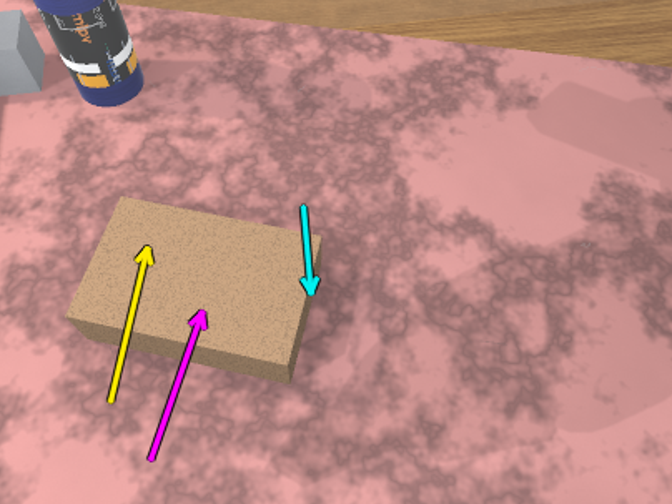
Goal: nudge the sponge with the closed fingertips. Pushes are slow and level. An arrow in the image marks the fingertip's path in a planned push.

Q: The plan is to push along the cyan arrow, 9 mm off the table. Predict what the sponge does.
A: It slides, and turns clockwise by about 25° (seen from above).
